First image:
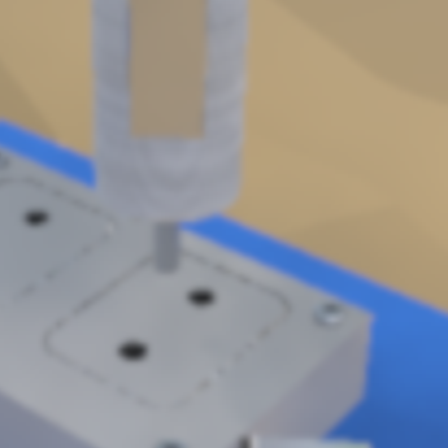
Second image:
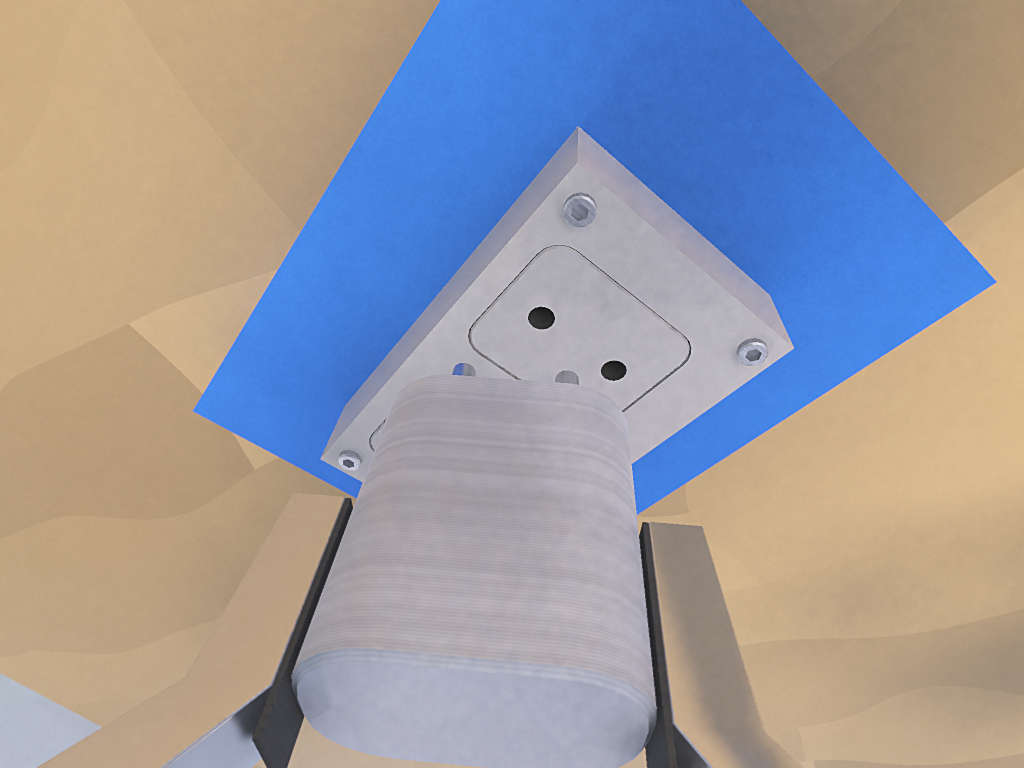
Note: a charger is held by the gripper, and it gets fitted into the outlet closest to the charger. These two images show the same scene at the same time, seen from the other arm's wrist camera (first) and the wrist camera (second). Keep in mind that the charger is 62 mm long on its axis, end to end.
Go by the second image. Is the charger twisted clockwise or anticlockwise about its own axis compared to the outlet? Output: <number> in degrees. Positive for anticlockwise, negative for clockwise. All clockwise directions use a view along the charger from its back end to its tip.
36
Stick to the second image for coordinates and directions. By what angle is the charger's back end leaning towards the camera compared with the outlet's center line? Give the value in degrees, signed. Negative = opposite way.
1
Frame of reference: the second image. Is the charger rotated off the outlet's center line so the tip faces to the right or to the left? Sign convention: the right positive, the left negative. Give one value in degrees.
-1
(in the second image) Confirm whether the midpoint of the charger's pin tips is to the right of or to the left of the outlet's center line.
left
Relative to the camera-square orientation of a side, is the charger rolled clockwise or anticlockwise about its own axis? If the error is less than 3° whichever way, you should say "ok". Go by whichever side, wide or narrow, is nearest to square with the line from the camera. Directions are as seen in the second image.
anticlockwise
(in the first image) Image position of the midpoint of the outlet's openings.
(168, 323)
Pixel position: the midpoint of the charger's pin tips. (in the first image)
(168, 236)
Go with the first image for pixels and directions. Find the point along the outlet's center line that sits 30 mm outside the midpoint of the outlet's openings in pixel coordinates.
(166, 179)
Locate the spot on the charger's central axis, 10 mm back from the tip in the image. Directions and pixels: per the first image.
(169, 189)
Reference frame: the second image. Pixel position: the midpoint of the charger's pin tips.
(515, 374)
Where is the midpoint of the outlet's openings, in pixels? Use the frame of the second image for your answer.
(578, 345)
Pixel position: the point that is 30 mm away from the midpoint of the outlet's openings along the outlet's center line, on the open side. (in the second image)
(577, 453)
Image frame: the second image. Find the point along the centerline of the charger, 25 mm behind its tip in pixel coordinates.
(503, 472)
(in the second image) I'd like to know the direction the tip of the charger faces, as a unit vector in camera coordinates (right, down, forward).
[0.08, -0.61, 0.79]
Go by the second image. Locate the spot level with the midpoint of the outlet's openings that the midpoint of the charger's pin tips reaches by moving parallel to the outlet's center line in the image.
(520, 342)
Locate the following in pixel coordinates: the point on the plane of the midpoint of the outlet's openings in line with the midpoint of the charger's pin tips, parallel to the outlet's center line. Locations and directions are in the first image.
(169, 283)
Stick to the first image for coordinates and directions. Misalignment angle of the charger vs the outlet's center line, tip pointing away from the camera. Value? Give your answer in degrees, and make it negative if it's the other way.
1
